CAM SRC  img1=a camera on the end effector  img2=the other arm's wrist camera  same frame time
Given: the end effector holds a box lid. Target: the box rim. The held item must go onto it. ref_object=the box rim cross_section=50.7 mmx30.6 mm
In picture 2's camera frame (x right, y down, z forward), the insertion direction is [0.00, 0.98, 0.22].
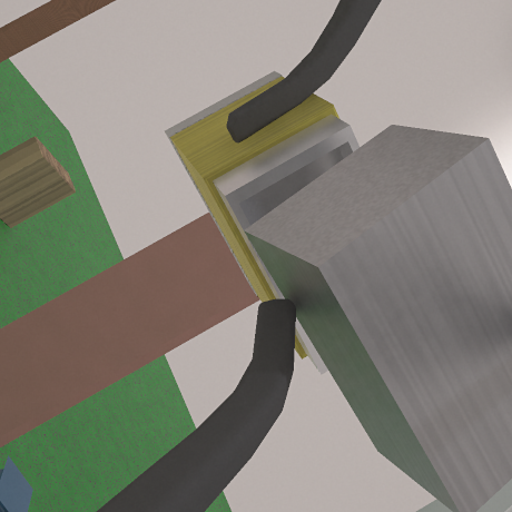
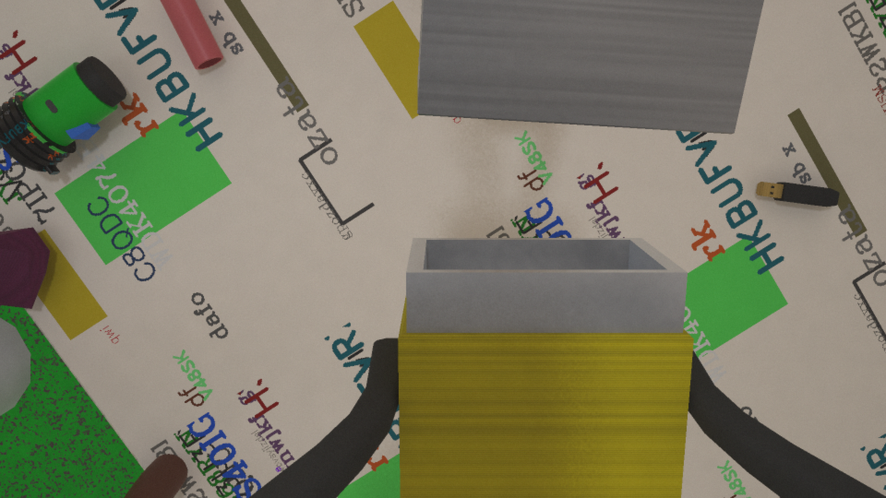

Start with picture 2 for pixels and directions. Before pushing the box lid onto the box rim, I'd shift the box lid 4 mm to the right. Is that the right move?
No. That move goes the wrong way. Swing the box lid's rear end 5 degrees to the left and 9 degrees further from the camera, pivoting on its leading end. Twist it 2 degrees clockwise, as seen from its rear end. Move the box lid 4 mm to the left. Then push it straight on.

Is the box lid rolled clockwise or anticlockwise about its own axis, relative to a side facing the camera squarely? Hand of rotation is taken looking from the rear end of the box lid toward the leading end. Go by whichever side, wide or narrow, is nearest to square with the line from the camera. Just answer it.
Anticlockwise

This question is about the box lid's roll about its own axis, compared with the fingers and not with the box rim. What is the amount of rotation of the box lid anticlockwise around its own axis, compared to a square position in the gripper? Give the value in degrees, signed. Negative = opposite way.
30

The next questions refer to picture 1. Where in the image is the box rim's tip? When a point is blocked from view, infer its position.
(335, 255)

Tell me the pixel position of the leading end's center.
(383, 292)

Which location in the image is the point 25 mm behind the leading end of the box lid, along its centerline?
(460, 329)

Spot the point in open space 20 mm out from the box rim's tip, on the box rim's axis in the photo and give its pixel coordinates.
(369, 289)

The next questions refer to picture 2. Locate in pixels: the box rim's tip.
(536, 253)

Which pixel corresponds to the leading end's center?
(559, 105)

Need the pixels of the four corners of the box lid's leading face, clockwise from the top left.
(417, 82), (669, 98), (734, 134), (417, 115)

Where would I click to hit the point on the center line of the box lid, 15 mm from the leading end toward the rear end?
(569, 24)

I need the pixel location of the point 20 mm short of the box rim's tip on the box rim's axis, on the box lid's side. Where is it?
(538, 153)

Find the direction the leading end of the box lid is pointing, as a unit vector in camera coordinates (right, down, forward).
[-0.07, 0.92, 0.38]

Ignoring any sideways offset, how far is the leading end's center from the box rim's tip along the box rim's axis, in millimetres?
29 mm

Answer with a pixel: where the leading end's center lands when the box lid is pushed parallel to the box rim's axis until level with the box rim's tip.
(554, 254)

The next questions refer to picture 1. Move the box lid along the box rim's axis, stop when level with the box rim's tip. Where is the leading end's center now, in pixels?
(330, 241)

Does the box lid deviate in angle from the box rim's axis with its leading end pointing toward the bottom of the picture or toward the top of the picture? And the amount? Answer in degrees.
Down, 8 degrees

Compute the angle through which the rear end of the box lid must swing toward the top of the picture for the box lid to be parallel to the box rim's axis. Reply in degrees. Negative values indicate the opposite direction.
-8

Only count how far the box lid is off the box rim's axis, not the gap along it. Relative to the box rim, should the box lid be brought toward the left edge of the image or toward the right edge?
It should be brought toward the right edge.

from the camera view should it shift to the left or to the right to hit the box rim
to the right
